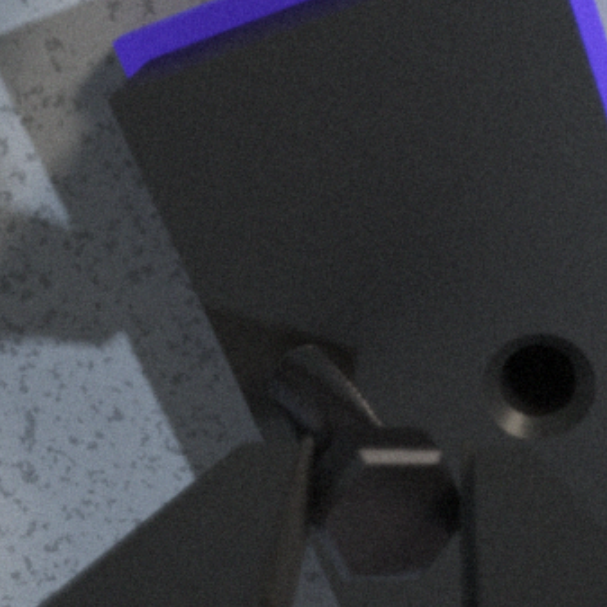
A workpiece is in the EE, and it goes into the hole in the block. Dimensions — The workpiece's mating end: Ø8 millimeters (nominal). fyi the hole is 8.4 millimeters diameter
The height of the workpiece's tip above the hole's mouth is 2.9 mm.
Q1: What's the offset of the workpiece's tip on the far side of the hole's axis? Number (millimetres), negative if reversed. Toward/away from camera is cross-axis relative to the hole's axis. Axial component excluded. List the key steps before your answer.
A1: Tip at (305, 379), hole at (538, 387)
Gap along the axis ≈ 2.9 mm
Pushed straight in, it lands at (308, 369)
Its miss has a component of 5.2 px closer to the camera
Scale that way ≈ 8.84 px/mm
Offset = 5.2 / 8.84 = 0.6 mm
Answer: -0.6
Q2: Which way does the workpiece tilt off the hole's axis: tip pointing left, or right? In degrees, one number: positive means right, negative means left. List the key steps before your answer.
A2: Tip at (305, 379)
30 mm back along its center line: (385, 507)
If it were straight, that would be at (274, 503)
The difference has a component of 109.4 px right
At about 11.57 px/mm, that's 109.4 / 11.57 = 9.5 mm
Its tail end leans asin(9.5 / 30) = 18° that way, so its tip points left
Answer: -18
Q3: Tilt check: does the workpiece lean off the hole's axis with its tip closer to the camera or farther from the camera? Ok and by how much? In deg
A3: Closer, 1 degree
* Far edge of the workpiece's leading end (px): (304, 413)
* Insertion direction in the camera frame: [-0.03, -0.42, 0.91]
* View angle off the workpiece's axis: 26 degrees
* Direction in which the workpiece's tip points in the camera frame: [-0.34, -0.43, 0.84]
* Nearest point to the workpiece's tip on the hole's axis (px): (540, 397)
